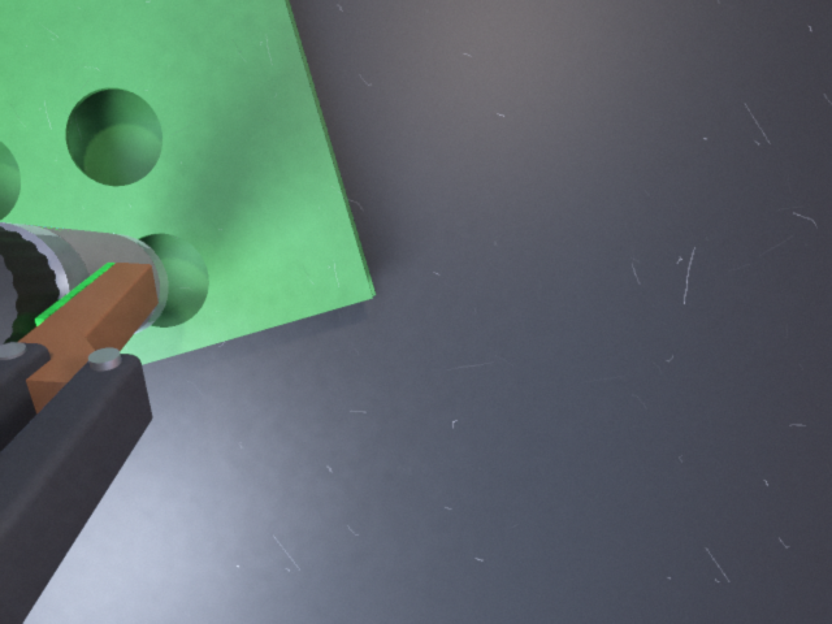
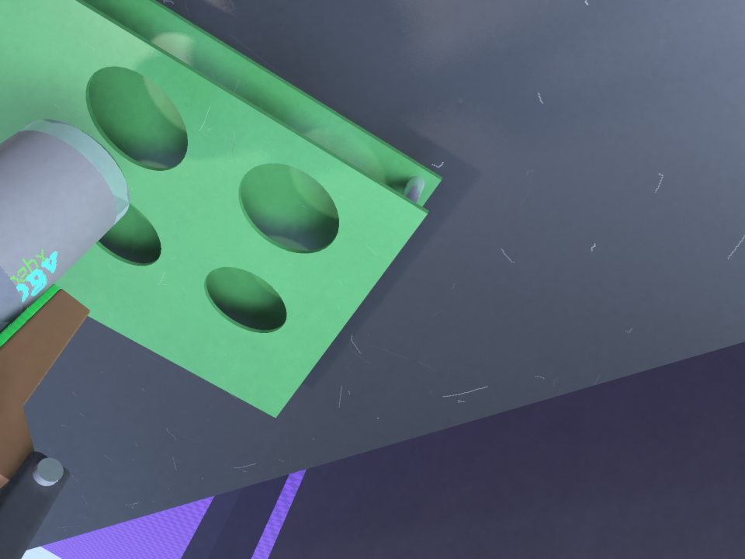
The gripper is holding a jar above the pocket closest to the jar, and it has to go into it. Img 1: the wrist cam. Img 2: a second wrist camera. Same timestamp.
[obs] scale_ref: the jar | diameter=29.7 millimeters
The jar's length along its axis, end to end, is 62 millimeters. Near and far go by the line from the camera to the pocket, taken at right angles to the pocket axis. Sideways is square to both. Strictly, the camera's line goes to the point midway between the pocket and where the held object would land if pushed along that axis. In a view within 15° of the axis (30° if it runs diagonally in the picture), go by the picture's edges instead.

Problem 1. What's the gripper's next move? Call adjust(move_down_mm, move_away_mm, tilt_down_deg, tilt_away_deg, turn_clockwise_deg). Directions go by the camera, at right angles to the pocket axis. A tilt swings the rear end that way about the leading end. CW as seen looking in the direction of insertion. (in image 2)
adjust(-0.5, 0.5, 0, 0, 0)
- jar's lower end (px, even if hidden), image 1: (120, 285)
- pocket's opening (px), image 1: (161, 280)
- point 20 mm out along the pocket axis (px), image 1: (132, 283)
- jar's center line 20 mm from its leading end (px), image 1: (79, 288)
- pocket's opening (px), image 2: (136, 121)
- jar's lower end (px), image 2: (81, 169)
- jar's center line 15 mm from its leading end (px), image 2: (40, 202)
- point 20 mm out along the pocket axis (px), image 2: (92, 157)
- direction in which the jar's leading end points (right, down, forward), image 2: [0.30, -0.67, 0.68]
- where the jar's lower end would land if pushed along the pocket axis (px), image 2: (139, 122)
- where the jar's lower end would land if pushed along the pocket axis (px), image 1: (160, 282)
